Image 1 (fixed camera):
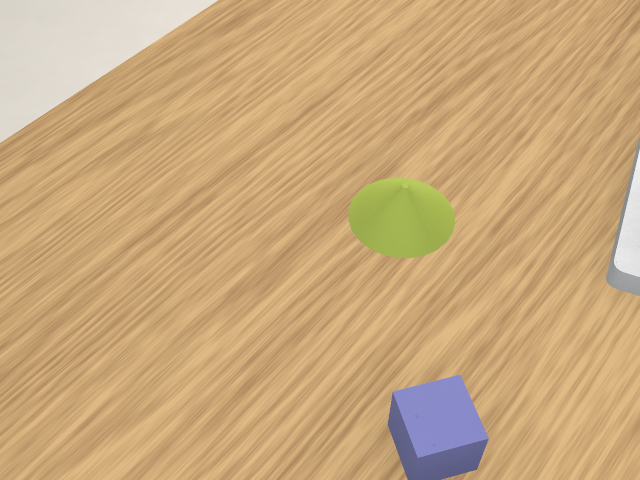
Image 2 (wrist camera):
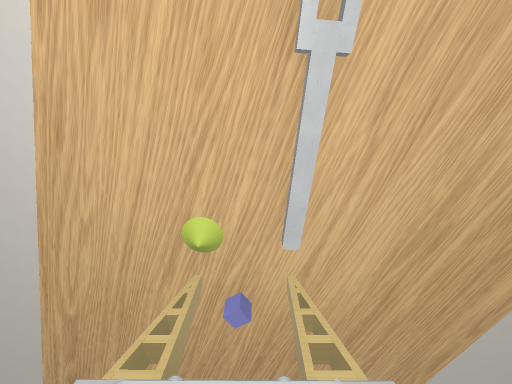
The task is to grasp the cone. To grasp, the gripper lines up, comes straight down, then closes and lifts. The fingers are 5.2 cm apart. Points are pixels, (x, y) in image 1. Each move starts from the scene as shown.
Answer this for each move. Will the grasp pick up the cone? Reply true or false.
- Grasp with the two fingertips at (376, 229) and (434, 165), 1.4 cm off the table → false
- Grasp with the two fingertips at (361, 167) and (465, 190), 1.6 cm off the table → false
